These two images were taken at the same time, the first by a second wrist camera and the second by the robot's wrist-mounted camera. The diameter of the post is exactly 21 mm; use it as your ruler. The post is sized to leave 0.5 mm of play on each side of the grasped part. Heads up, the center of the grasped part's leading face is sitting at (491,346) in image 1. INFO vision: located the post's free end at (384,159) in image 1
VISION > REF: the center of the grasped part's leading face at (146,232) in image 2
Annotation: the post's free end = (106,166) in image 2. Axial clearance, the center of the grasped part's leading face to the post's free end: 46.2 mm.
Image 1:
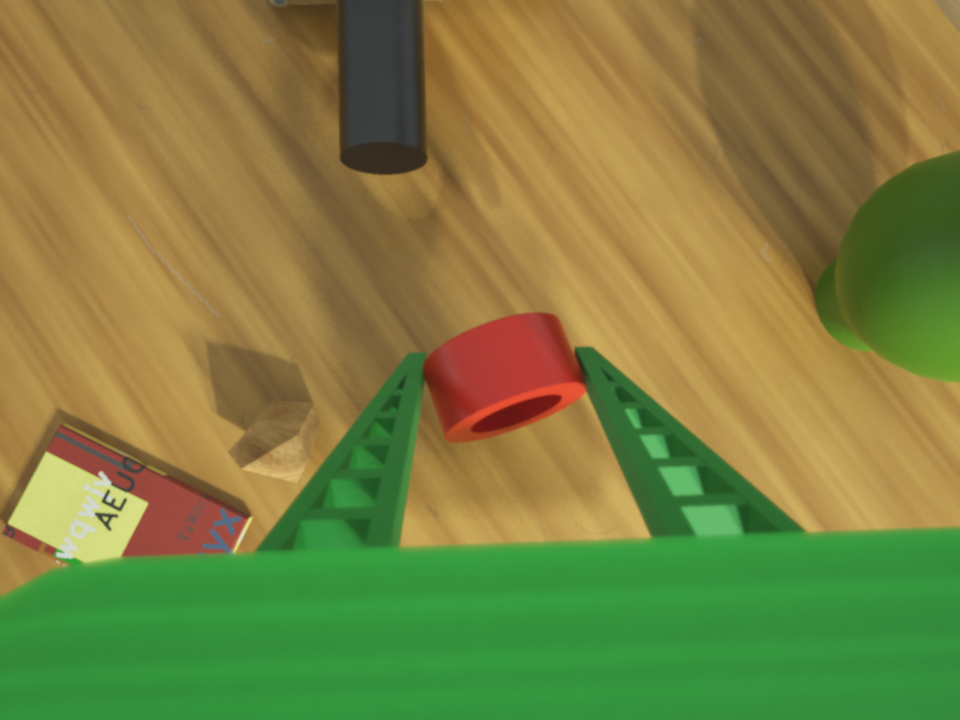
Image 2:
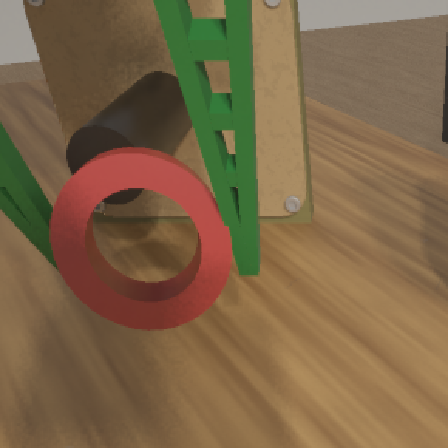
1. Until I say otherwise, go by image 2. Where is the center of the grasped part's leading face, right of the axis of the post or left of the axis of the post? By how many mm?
Right, 24.1 mm
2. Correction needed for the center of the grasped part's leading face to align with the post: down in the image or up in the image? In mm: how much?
Down, 0.9 mm
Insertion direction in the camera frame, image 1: [-0.04, -1.00, 0.09]
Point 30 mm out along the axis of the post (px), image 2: (66,208)
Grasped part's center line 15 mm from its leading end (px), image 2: (145,245)
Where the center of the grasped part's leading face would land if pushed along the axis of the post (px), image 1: (484,154)
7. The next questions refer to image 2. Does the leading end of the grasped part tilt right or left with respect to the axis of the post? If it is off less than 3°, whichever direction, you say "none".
Left
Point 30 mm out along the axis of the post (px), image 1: (387,282)
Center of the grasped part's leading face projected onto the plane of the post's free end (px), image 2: (192,163)
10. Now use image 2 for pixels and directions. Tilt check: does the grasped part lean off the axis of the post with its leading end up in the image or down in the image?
Down
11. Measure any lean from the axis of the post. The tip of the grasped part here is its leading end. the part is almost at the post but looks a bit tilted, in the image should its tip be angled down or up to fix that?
its tip should be angled up.
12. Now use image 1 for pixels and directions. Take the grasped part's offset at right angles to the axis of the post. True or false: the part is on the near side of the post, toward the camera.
True
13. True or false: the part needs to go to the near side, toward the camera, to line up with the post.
False
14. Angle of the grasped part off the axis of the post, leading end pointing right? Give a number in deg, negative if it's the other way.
-16
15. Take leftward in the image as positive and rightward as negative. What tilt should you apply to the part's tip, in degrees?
-16°
